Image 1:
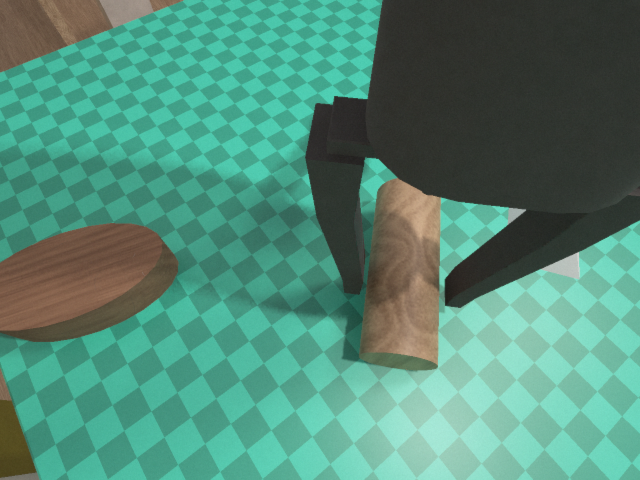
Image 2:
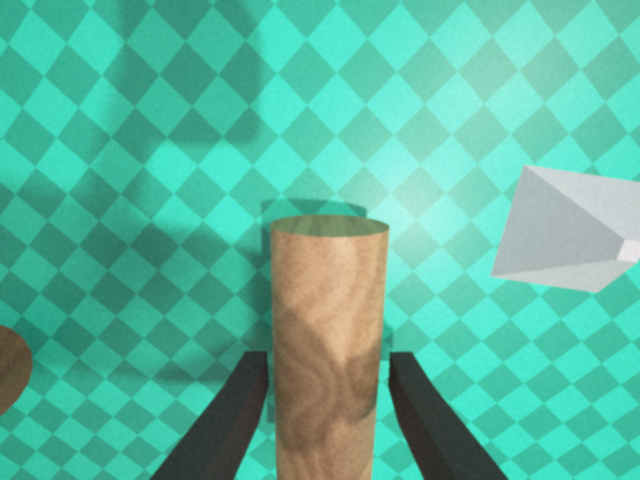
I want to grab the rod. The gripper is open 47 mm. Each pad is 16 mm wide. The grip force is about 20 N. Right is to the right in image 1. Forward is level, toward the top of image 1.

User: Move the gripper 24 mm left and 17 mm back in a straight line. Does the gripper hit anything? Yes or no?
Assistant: Yes
